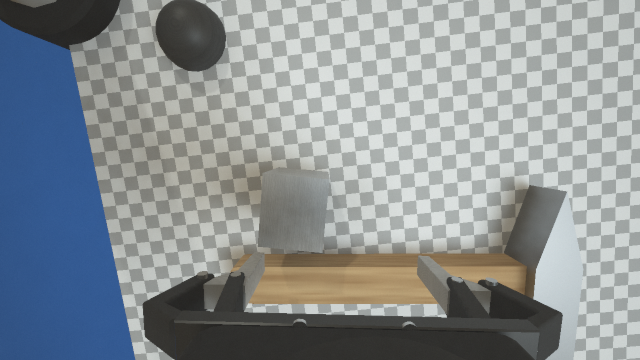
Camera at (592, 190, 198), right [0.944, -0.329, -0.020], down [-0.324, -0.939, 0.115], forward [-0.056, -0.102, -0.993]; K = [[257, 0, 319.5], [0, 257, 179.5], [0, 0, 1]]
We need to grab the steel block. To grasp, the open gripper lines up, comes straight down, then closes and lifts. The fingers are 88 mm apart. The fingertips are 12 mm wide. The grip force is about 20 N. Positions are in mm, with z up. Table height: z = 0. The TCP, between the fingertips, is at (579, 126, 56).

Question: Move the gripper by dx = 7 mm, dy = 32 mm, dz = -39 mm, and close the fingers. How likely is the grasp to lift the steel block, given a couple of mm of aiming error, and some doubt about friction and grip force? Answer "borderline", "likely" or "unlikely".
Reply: borderline

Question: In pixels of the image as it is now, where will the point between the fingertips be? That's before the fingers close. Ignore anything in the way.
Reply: (332, 196)

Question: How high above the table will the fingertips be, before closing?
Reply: 17 mm

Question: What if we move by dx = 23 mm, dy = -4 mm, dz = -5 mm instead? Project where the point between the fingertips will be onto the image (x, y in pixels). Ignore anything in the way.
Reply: (378, 254)

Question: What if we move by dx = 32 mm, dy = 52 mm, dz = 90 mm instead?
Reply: (434, 178)

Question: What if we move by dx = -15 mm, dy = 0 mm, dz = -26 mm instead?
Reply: (317, 254)

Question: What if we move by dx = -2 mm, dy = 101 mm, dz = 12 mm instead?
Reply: (272, 88)
